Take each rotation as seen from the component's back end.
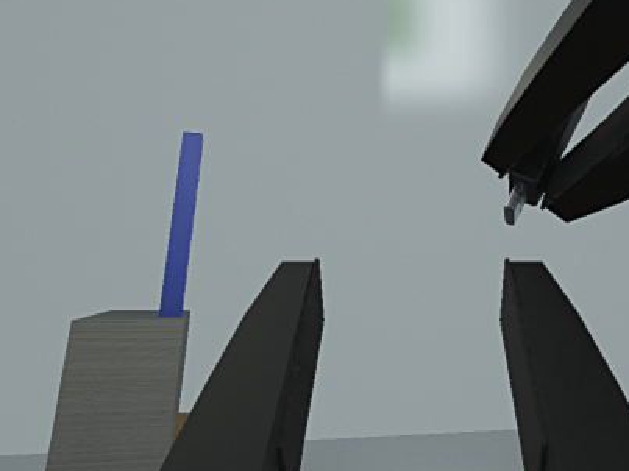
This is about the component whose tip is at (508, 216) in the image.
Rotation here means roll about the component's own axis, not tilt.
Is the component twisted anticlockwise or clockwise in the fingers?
Clockwise
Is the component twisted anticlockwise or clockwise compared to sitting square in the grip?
Clockwise
